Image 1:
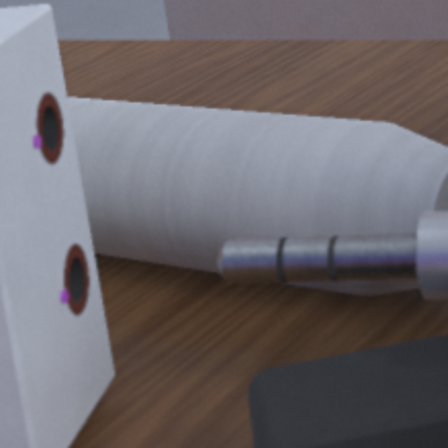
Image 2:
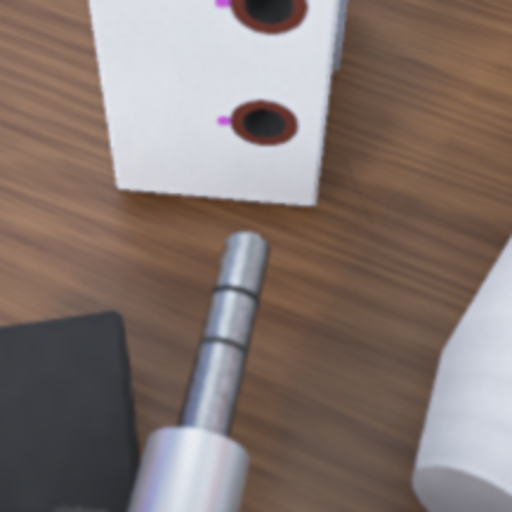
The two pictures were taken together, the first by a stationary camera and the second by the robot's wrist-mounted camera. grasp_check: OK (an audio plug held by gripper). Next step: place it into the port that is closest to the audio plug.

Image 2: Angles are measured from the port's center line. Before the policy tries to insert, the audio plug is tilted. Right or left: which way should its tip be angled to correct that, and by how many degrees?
Left, 5 degrees
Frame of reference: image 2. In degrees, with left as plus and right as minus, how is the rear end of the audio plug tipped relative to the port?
+5°
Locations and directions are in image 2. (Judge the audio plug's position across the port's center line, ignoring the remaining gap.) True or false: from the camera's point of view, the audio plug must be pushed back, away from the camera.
True
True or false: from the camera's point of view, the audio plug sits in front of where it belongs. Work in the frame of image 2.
True
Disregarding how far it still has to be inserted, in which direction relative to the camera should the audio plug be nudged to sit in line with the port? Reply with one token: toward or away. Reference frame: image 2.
away
